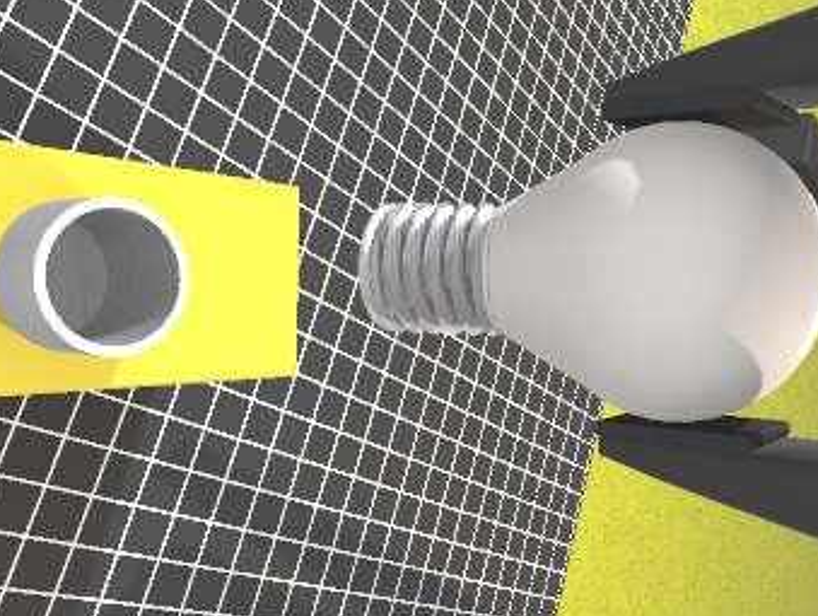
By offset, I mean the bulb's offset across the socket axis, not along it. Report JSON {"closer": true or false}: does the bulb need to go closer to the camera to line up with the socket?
{"closer": true}
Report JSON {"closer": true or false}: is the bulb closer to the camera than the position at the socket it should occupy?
{"closer": false}
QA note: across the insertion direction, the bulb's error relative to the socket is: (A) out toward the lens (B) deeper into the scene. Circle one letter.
B
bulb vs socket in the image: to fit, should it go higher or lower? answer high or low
low
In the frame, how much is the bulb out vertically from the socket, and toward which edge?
1.8 mm, toward the top edge
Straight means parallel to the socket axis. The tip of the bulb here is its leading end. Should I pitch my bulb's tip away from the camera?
Yes.
